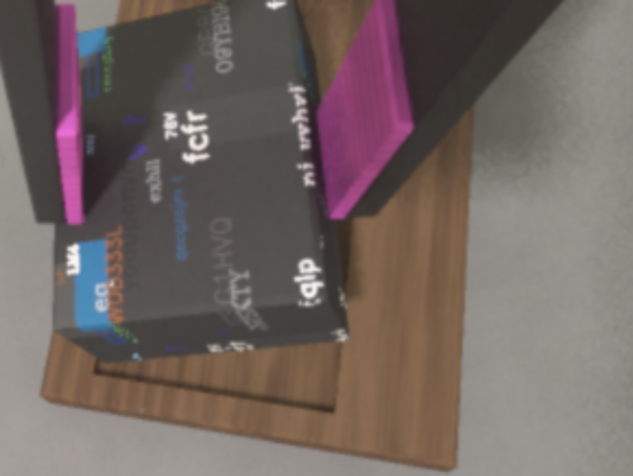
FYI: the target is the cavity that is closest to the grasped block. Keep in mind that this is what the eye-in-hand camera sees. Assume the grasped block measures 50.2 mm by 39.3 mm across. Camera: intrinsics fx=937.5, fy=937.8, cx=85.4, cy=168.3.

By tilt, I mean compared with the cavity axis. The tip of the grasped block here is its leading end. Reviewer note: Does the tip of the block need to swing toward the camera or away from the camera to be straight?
The tip needs to swing 4° away from the camera.
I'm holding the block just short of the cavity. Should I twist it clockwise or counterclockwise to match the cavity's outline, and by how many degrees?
Clockwise, 12 degrees.
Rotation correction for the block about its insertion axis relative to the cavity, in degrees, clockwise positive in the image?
+12
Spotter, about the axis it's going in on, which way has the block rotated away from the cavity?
Counterclockwise
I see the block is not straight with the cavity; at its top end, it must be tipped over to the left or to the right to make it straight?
It must be tipped to the right.
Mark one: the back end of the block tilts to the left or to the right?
left
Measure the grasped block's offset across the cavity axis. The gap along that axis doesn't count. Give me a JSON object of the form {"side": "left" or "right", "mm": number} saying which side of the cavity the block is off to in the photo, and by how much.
{"side": "left", "mm": 2}
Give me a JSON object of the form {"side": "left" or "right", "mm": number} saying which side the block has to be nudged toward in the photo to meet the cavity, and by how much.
{"side": "right", "mm": 2}
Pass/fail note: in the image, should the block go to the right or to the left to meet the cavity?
To the right
